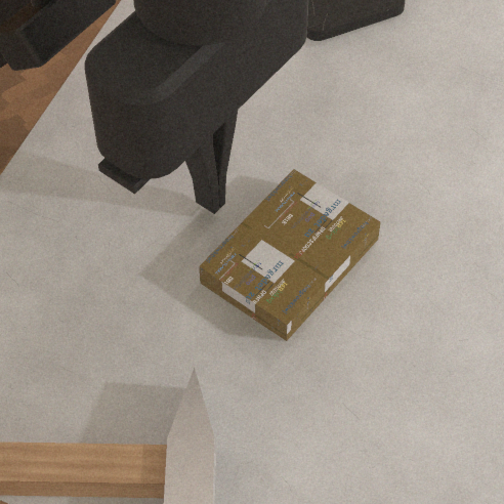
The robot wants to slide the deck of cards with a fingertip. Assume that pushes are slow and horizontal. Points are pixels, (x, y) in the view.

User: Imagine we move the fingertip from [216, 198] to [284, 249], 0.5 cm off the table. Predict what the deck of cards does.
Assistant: It slides along with almost no turn.

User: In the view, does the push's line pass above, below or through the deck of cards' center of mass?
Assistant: Through it

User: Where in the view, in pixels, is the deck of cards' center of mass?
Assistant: [290, 252]

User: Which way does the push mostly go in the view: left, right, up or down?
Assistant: right
